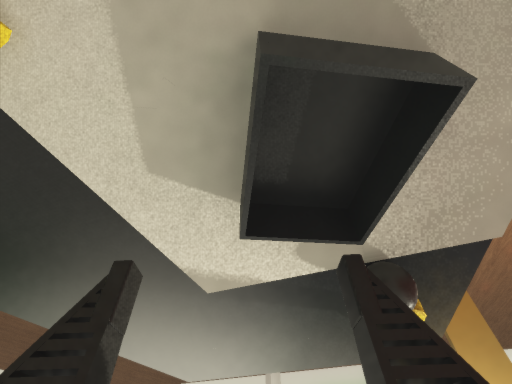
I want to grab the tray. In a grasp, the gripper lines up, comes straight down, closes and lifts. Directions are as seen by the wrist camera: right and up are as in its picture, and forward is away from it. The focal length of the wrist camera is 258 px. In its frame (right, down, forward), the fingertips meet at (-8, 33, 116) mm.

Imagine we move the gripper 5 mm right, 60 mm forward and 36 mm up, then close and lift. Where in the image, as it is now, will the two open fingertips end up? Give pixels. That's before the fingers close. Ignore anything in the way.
(186, 189) and (317, 186)

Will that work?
Yes.
